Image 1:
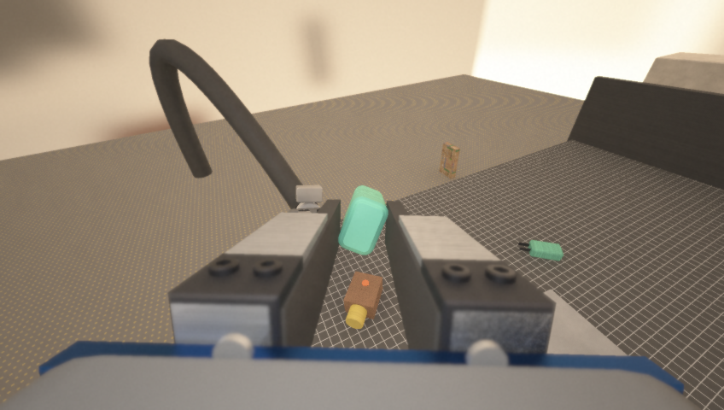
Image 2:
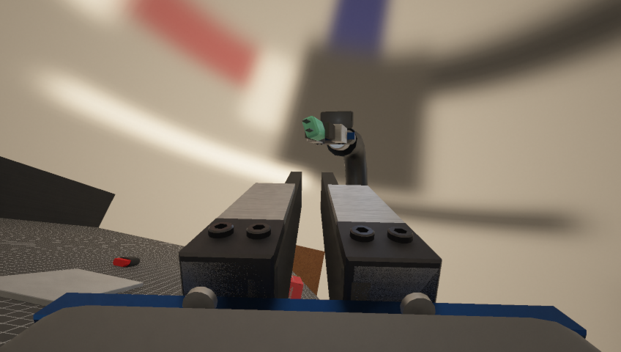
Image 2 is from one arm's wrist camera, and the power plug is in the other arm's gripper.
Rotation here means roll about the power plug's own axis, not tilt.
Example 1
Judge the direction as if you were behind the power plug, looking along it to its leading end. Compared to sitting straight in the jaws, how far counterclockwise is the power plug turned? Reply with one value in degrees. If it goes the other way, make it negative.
-20

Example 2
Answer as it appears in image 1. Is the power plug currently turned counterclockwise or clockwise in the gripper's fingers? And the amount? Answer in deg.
Clockwise, 20°

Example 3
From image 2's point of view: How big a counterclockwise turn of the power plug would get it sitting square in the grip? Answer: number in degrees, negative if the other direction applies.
-20

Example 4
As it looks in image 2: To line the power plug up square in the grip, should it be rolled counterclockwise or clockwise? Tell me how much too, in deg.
Clockwise, 20°
